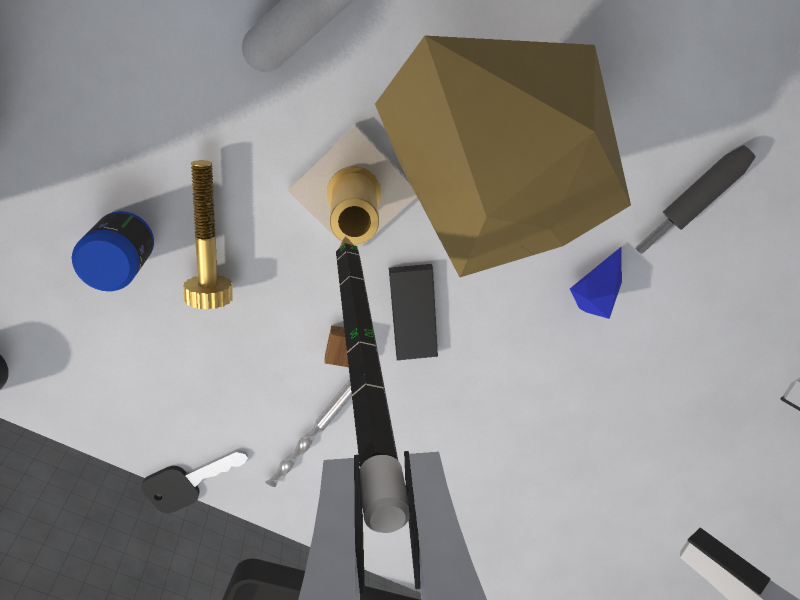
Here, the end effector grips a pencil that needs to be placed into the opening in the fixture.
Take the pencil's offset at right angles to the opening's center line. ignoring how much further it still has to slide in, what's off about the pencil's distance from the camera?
it's too far
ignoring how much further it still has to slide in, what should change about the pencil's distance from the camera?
make it closer
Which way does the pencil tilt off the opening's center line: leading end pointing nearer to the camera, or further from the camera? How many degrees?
1° nearer
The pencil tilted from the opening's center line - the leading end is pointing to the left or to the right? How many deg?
3° left
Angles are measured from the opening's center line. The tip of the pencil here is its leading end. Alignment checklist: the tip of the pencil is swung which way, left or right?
left
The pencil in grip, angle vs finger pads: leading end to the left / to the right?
Left
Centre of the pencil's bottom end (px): (345, 237)
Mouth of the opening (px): (354, 221)
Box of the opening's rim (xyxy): [338, 206, 370, 237]
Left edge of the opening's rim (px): (338, 221)
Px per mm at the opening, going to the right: 2.9
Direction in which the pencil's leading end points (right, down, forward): [-0.12, -0.45, 0.89]
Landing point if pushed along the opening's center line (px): (345, 232)
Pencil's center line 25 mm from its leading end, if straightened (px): (344, 264)
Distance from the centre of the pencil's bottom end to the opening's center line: 5.2 mm
